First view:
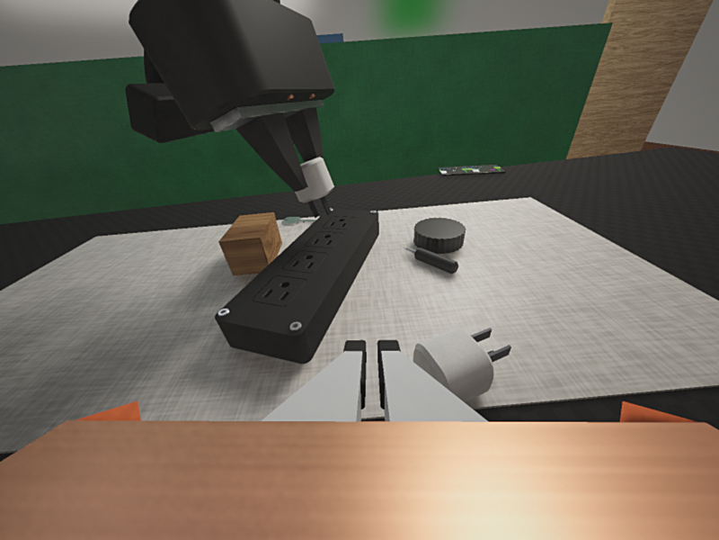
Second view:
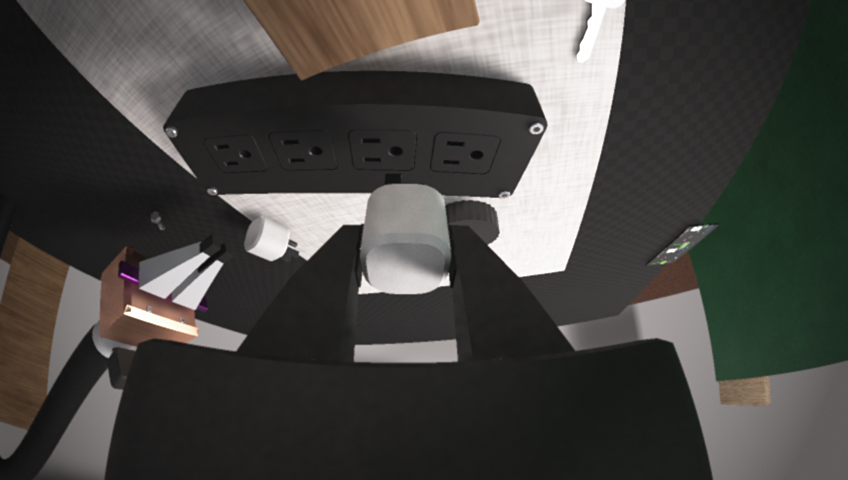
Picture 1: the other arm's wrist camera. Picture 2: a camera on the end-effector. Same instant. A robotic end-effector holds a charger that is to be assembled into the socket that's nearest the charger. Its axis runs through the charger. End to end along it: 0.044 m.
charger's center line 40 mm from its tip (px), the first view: [305, 168]
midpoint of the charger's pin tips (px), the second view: [406, 187]
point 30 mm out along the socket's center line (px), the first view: [319, 207]
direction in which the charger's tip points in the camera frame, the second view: [-0.04, -0.73, 0.69]

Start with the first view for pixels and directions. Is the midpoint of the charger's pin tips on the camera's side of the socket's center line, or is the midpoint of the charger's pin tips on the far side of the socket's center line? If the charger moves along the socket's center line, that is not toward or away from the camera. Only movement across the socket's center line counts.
far side

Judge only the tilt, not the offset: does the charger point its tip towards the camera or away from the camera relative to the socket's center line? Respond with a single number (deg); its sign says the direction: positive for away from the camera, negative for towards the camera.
-8
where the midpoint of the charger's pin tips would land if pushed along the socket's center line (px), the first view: [328, 233]
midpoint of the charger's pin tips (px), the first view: [325, 213]

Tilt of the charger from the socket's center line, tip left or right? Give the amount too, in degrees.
right, 15 degrees

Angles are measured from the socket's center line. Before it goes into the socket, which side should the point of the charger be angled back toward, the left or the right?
It should be angled back toward the left.

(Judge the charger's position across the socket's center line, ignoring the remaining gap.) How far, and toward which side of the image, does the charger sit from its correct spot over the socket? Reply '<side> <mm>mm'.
right 4mm

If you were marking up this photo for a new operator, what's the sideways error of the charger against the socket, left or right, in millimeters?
Right, 4 mm
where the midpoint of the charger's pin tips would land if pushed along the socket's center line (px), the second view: [406, 150]
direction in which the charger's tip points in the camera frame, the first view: [0.34, 0.82, 0.45]
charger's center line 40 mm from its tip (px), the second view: [405, 262]
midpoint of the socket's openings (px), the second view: [382, 151]
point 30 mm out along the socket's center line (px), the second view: [378, 206]
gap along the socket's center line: 0.020 m
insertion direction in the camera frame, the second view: [-0.02, -0.89, 0.45]
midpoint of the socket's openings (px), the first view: [324, 239]
